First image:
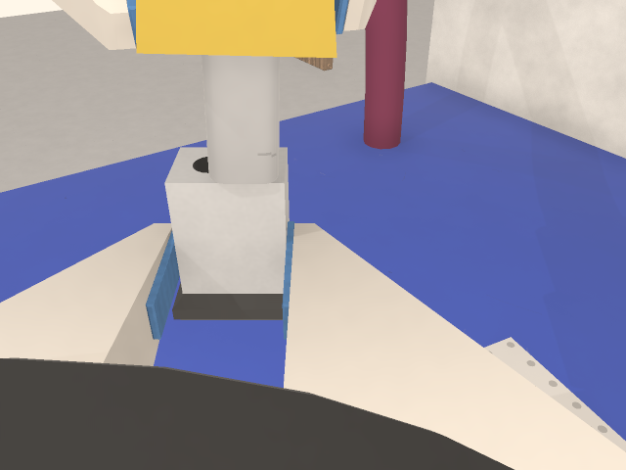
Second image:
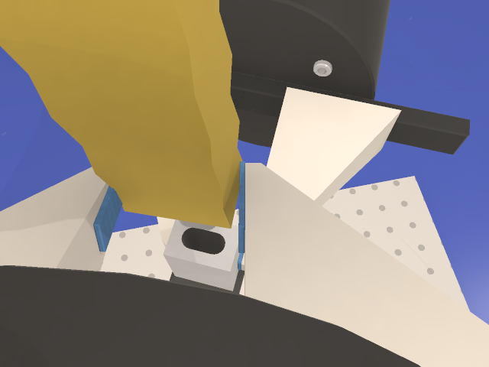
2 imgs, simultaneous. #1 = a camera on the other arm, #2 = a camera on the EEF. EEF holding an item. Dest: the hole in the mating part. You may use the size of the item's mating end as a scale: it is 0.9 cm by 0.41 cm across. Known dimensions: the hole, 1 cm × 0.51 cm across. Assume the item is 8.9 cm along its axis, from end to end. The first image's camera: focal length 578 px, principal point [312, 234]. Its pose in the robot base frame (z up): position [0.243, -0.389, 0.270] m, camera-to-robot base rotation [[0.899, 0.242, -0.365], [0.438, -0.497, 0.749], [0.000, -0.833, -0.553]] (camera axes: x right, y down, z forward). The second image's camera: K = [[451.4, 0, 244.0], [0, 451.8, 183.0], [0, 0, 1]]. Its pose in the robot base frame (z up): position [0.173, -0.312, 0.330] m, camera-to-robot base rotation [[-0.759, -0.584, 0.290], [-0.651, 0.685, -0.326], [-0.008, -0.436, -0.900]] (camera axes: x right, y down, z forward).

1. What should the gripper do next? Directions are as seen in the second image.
Swing the item's tail end 2.8° right, pivoting on its tip. Turn it 3.7° clockwise, as seen from its tail end. Shift the item 4.9 mm to the near side. Then push it straight in.
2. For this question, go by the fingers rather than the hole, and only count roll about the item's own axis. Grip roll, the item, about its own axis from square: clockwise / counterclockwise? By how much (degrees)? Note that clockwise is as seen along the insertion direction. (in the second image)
10.5° clockwise
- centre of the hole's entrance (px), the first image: [229, 164]
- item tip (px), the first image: [244, 177]
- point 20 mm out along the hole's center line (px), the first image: [215, 10]
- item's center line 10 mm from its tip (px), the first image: [242, 102]
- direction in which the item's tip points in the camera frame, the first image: [-0.04, 0.84, 0.54]
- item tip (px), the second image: [198, 220]
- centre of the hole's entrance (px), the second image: [203, 240]
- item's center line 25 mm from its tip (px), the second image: [178, 170]
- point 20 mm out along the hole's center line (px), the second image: [193, 204]
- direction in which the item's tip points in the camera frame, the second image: [0.05, 0.43, 0.90]
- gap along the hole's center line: 0.3 mm
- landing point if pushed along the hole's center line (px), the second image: [198, 220]
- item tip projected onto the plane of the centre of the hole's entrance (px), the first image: [244, 179]
